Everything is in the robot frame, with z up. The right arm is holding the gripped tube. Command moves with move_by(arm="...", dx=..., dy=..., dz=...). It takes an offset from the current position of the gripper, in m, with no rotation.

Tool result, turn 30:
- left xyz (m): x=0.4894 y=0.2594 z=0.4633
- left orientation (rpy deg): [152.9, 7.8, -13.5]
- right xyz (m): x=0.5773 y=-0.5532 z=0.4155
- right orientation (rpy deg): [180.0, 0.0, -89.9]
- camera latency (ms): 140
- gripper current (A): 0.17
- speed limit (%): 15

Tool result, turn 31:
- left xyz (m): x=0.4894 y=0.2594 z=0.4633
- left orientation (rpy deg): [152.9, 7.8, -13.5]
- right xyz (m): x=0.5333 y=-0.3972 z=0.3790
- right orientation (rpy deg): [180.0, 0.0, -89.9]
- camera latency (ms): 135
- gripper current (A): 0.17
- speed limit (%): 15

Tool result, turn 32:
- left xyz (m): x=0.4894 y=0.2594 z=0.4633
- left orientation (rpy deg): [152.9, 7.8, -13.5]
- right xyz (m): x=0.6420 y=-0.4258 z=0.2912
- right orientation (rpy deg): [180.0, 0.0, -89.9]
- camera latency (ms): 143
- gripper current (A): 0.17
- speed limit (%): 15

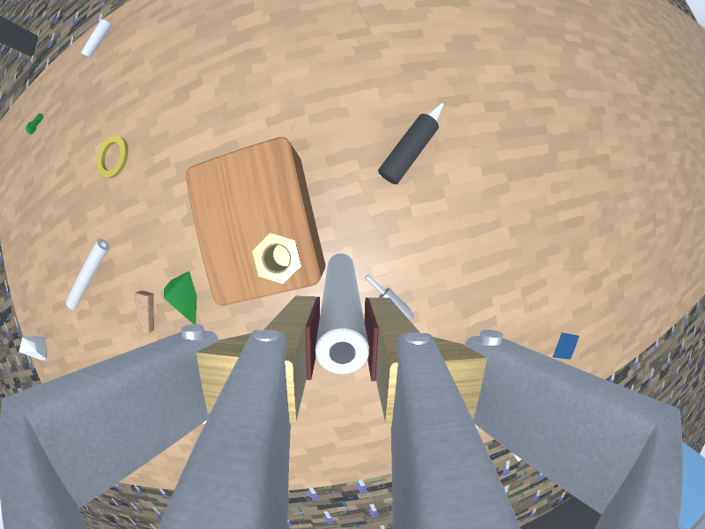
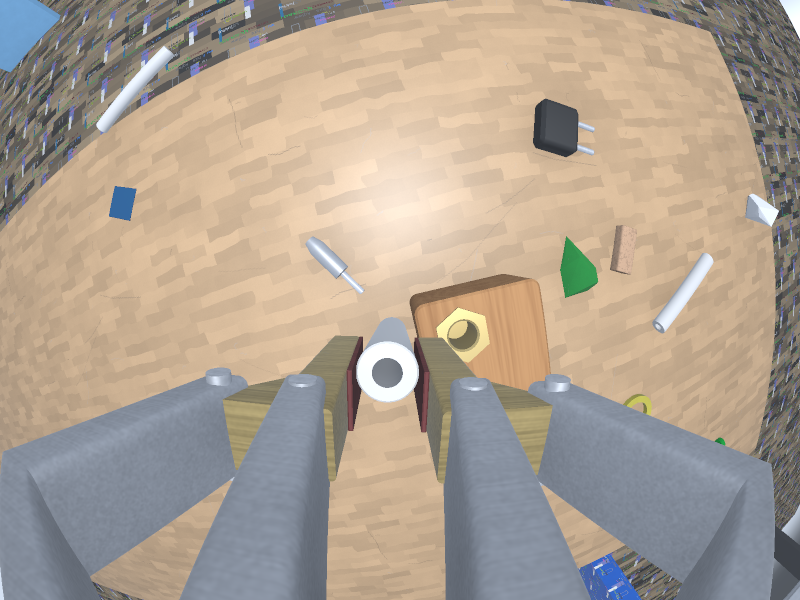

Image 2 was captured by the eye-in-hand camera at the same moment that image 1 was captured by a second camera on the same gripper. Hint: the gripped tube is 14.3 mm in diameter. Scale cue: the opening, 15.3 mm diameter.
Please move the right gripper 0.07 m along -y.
move_by(arm="right", dx=0.0000, dy=-0.0700, dz=0.0000)
